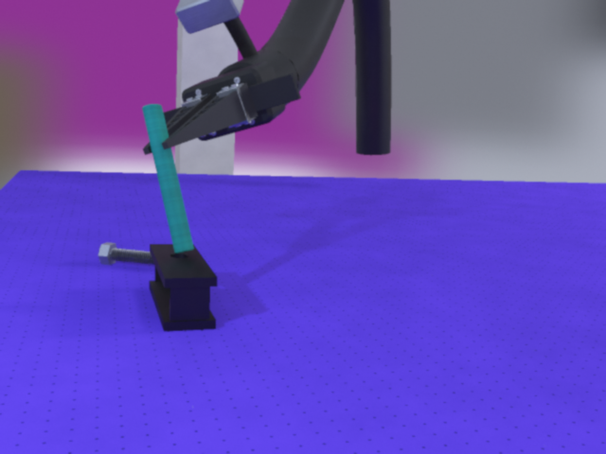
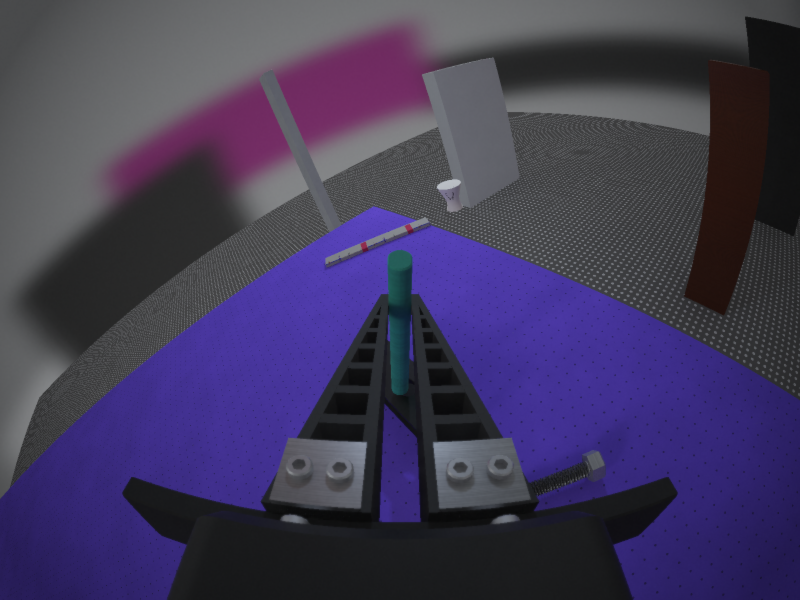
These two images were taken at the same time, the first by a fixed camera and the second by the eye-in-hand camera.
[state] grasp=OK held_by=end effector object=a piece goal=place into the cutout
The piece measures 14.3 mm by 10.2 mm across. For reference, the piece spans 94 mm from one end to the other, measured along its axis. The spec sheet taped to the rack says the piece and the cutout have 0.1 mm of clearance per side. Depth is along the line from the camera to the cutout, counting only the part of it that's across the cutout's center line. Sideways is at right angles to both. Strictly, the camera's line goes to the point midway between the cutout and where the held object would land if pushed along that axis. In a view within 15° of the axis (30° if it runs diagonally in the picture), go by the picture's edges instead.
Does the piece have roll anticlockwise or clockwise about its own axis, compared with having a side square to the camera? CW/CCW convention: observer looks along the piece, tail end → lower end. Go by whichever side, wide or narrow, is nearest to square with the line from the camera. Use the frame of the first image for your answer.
clockwise
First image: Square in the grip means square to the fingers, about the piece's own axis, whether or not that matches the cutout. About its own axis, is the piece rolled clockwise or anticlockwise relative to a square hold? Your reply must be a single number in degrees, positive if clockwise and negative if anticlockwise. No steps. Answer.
0
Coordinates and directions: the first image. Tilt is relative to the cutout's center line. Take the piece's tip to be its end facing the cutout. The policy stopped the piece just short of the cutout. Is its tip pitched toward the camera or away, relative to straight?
Its tip is pitched toward the camera.
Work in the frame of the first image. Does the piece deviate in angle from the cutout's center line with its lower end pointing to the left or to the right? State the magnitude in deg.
right, 14°
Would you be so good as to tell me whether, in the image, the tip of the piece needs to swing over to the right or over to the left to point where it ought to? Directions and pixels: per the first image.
It needs to swing 14° over to the left.
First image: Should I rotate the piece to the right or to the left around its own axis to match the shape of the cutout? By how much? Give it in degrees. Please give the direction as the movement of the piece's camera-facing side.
right, 37°
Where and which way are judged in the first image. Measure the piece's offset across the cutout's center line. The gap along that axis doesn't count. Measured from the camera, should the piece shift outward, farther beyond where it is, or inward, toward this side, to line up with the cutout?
Outward
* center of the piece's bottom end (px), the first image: (184, 251)
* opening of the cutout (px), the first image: (179, 255)
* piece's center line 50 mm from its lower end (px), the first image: (167, 174)
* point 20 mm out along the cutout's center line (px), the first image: (179, 224)
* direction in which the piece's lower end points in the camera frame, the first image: [0.22, 0.98, 0.01]
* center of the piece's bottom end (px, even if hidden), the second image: (399, 385)
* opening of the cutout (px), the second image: (407, 387)
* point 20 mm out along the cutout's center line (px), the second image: (397, 367)
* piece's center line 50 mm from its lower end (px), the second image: (399, 331)
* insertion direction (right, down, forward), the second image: [0.31, 0.74, 0.60]
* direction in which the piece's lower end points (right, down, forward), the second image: [0.00, 0.73, 0.68]
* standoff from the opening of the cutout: 2.9 mm
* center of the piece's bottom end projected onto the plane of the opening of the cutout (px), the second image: (401, 388)
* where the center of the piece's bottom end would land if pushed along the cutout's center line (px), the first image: (184, 256)
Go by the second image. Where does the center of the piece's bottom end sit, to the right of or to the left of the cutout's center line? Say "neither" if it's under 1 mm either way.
left
